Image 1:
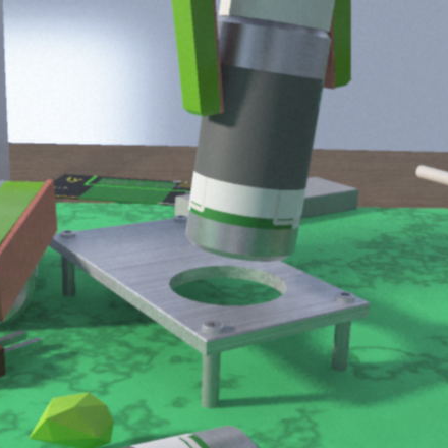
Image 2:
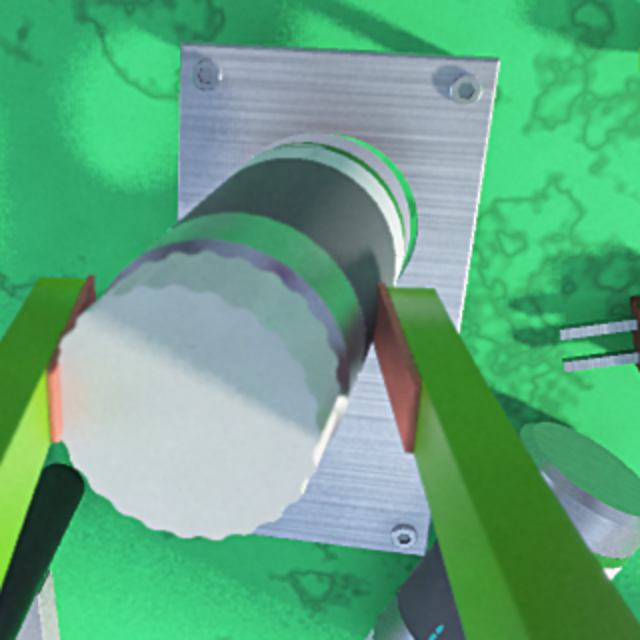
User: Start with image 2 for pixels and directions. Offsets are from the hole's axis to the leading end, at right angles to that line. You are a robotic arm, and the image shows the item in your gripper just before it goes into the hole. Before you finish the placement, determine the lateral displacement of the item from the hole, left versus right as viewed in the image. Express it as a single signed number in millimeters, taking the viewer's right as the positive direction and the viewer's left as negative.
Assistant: -1.1 mm
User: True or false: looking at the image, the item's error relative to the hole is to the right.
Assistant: False
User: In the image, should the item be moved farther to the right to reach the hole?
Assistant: Yes
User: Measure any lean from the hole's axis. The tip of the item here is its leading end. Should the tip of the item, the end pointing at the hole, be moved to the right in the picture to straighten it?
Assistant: No
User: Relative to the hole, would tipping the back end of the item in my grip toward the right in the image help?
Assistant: Yes
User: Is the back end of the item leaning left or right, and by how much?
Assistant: Left, 8°
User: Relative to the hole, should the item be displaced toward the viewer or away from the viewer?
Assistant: Away from the viewer
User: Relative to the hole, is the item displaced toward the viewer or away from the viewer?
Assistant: Toward the viewer
